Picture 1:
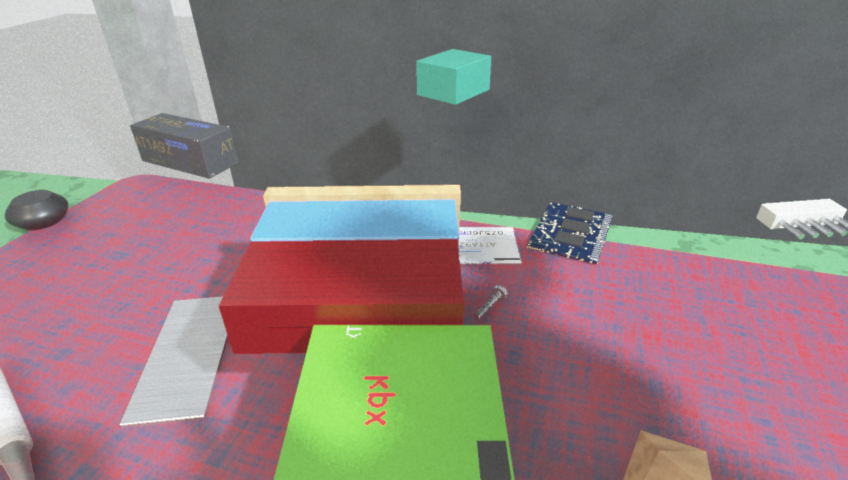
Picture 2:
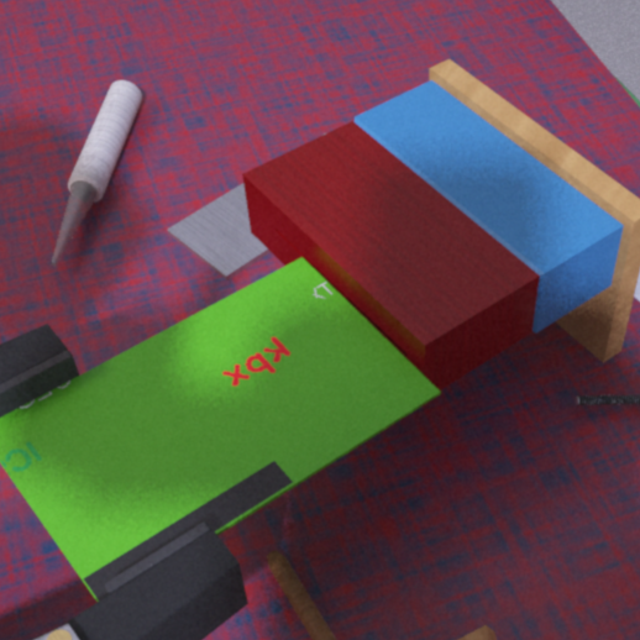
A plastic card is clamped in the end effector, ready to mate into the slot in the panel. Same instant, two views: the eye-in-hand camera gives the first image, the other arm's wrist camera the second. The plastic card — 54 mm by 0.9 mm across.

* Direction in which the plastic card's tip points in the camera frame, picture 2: [0.77, -0.49, 0.41]
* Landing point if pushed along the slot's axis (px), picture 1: (402, 322)
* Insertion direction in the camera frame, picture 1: [0.00, -0.55, 0.83]
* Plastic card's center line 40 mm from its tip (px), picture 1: (396, 440)
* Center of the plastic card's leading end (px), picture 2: (368, 322)
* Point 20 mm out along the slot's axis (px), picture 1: (347, 377)
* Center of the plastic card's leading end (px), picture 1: (402, 326)
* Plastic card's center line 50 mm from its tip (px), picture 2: (187, 427)
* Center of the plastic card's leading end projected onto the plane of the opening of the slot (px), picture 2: (374, 318)
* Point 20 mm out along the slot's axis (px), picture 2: (270, 327)

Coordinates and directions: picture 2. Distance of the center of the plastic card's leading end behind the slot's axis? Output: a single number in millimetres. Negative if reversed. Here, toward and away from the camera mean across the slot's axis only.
-11

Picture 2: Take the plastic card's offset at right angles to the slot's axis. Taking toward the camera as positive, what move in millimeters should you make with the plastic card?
-11 mm
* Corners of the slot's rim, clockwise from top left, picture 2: (277, 230), (404, 351), (404, 354), (278, 233)
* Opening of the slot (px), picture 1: (355, 327)
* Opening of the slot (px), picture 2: (338, 289)

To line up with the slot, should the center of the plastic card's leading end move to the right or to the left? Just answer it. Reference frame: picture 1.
Left
